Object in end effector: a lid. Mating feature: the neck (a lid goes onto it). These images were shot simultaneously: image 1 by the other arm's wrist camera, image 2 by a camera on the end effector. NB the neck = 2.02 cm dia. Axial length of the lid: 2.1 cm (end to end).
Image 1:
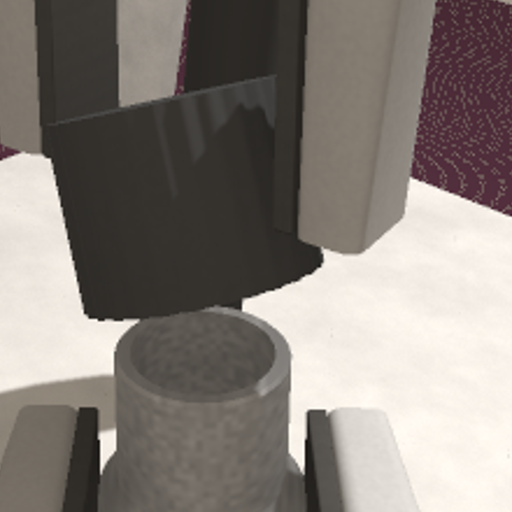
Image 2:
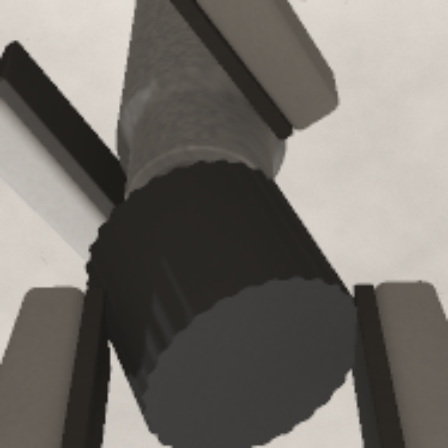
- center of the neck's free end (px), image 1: [202, 351]
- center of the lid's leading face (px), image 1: [204, 285]
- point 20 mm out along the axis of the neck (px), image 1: [203, 192]
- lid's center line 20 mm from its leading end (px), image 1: [165, 106]
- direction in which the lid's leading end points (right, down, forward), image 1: [0.21, 0.98, 0.00]
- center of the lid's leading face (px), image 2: [189, 246]
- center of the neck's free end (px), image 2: [199, 214]
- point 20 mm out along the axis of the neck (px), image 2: [198, 308]
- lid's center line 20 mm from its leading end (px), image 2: [253, 365]
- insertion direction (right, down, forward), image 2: [0.00, -0.38, 0.92]
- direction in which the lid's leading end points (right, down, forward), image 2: [-0.38, -0.49, 0.79]
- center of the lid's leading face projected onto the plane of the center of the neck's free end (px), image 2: [190, 203]
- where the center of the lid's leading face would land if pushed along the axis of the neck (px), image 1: [203, 361]
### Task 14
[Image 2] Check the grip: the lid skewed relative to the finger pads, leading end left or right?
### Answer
left
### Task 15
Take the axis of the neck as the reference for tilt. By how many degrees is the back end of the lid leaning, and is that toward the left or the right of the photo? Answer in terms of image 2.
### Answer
22°, toward the right.
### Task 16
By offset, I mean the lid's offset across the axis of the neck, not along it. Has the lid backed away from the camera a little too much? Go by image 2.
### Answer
No
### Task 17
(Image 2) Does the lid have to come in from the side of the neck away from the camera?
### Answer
No
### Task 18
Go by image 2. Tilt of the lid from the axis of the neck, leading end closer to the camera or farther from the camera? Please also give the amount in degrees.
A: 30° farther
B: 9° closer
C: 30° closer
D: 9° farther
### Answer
B
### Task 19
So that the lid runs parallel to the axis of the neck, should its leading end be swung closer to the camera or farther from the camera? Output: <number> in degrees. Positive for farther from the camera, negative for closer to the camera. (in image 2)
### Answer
9
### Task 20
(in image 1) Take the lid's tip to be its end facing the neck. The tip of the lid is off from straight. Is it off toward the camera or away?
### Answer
toward
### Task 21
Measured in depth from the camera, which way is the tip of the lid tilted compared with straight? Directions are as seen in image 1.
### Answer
Toward the camera
